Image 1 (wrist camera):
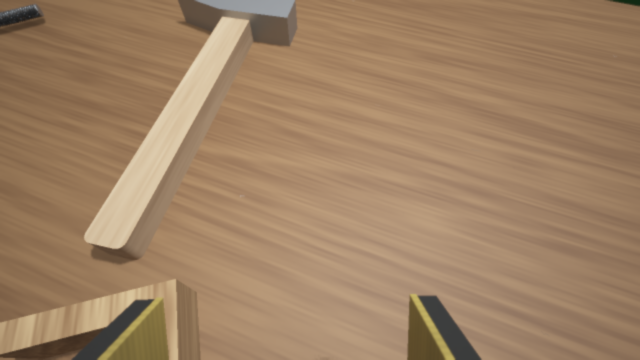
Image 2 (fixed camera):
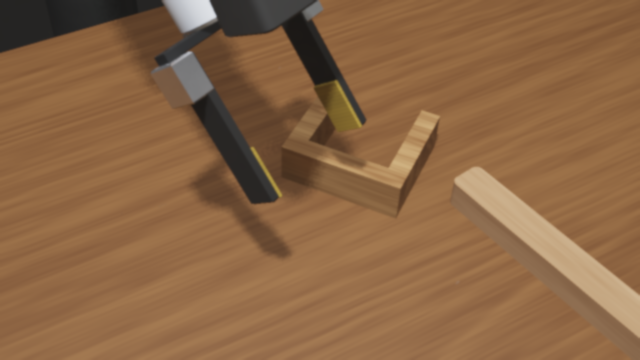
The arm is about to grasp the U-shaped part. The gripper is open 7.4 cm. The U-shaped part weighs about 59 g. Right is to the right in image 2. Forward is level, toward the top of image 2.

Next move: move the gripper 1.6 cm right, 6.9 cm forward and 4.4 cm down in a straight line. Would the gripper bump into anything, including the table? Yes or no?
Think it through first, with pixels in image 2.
Path of the gripper's tip: (311, 162) to (333, 137)
Height above the table: 8.5 cm to 4.1 cm
Nothing is in the way.
Answer: No
